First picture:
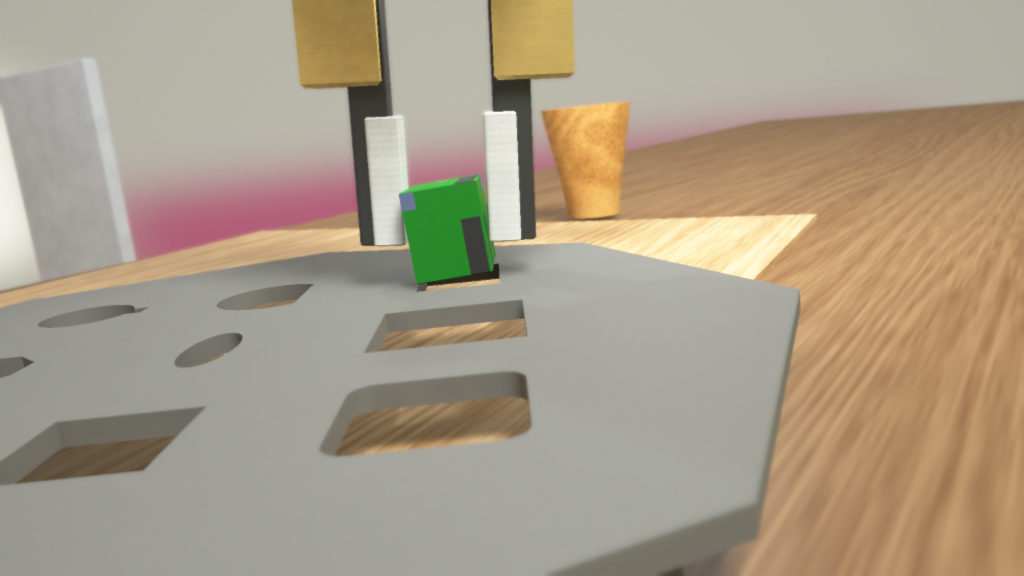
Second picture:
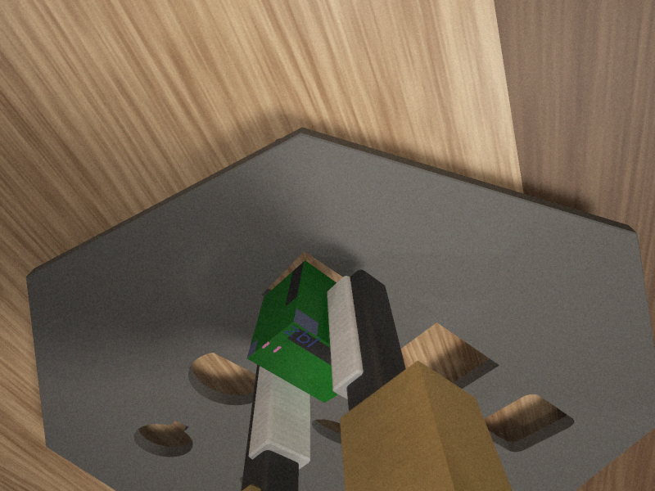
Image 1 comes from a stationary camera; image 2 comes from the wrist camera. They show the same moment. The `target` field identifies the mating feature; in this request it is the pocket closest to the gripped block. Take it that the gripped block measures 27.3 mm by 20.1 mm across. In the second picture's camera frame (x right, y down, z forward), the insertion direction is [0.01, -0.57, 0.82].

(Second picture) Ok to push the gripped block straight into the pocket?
Not yet. Tilt the gripped block's rear end 4° right and 3° towards the camera, pivoting on its leading end. Then guide it straight in.
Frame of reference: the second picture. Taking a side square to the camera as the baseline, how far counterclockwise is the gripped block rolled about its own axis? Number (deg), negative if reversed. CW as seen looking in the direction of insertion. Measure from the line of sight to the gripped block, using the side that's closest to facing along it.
-35
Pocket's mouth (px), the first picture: [460, 276]
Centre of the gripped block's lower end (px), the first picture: [458, 269]
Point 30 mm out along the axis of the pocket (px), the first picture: [447, 168]
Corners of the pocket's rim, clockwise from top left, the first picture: [425, 271], [499, 263], [499, 283], [416, 291]
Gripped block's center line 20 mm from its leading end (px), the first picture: [445, 198]
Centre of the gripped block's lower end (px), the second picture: [318, 302]
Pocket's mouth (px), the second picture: [319, 297]
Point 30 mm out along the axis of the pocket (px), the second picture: [316, 375]
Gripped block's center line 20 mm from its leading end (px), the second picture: [312, 353]
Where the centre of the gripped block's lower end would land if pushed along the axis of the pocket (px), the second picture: [318, 297]
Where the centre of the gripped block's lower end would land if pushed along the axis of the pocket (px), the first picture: [459, 276]
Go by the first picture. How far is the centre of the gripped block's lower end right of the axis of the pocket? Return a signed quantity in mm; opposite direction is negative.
0
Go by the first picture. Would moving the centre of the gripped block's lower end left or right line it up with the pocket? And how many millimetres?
0 mm
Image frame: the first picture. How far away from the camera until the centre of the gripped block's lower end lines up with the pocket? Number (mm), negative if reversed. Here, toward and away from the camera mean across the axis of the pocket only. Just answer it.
0
